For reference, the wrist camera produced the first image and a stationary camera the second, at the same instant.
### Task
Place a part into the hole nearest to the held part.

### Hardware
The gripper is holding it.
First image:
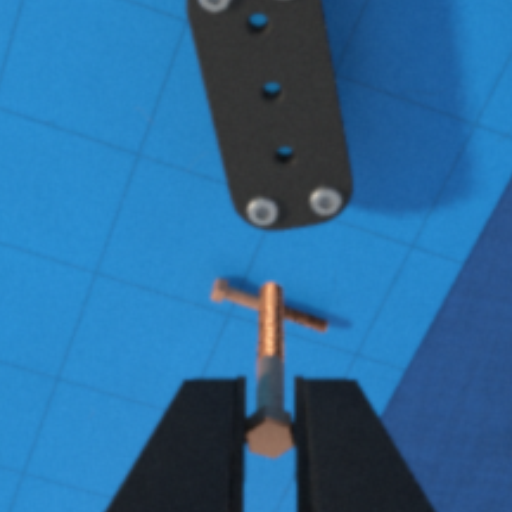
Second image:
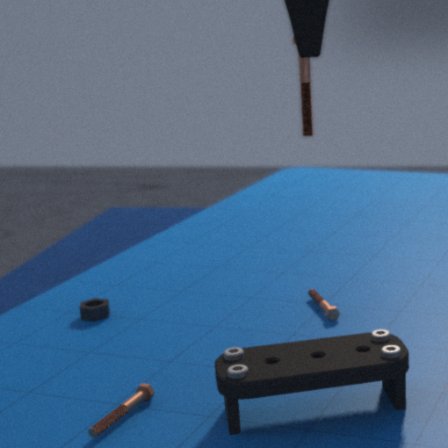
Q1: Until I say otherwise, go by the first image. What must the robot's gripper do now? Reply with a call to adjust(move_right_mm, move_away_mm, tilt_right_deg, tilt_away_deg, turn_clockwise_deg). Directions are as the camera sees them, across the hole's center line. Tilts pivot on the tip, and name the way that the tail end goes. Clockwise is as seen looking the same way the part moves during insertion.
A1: adjust(0.1, 0.0, 0, 0, 0)
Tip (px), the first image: (271, 292)
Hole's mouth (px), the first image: (272, 93)
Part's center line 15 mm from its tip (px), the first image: (270, 372)
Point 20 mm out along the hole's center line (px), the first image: (272, 142)
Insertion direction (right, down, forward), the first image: [0.00, -0.44, 0.90]
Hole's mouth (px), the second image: (318, 354)
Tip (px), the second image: (308, 135)
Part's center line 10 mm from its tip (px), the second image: (306, 97)
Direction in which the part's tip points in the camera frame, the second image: [0.02, 0.96, 0.26]
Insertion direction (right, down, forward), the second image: [0.02, 0.96, 0.27]
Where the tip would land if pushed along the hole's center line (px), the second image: (318, 354)
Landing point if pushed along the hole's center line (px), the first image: (271, 93)
